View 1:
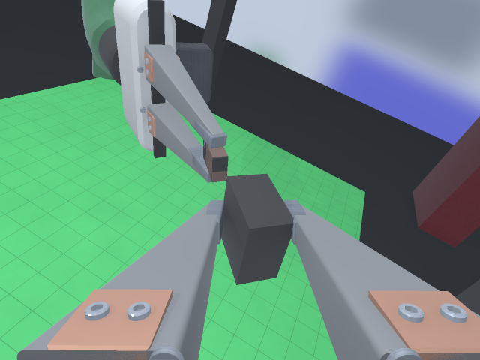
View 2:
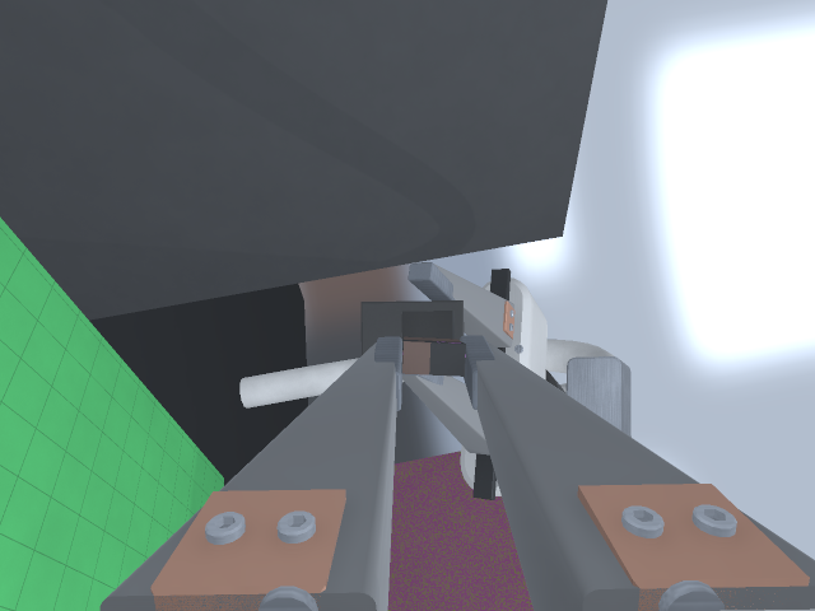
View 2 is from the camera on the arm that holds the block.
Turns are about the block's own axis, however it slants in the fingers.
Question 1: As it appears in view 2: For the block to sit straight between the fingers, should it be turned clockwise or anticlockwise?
Anticlockwise

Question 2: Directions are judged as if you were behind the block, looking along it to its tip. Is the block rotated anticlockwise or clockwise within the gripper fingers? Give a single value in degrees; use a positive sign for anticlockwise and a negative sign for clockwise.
-3.6
